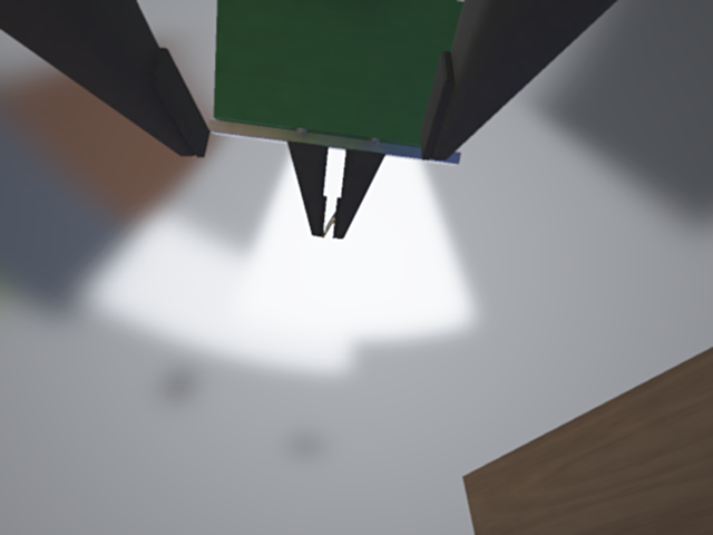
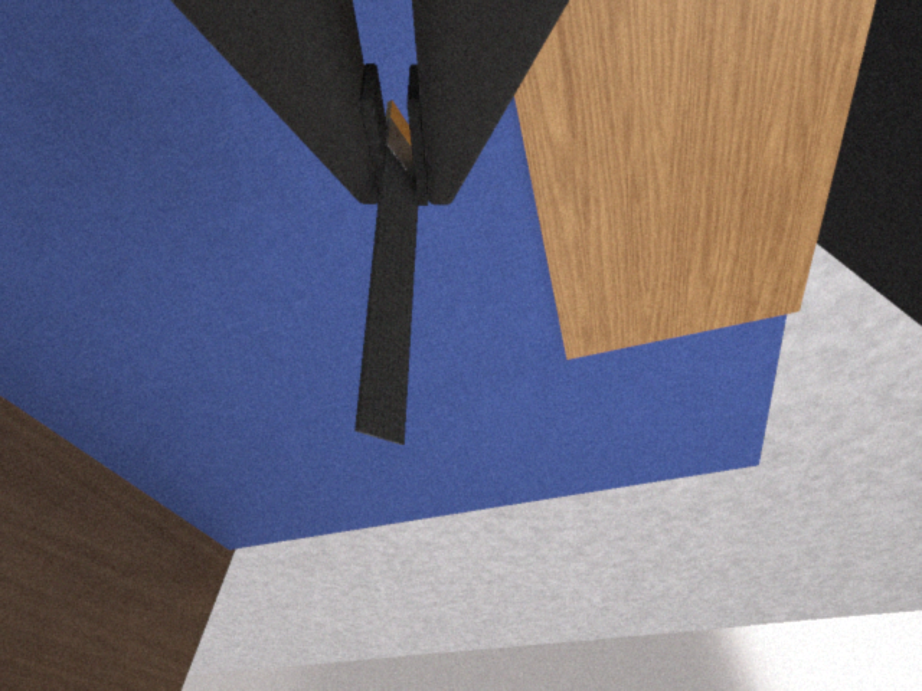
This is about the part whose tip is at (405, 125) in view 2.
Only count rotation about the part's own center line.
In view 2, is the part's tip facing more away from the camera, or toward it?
Away
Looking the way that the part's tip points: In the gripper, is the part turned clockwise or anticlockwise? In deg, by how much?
Anticlockwise, 25°
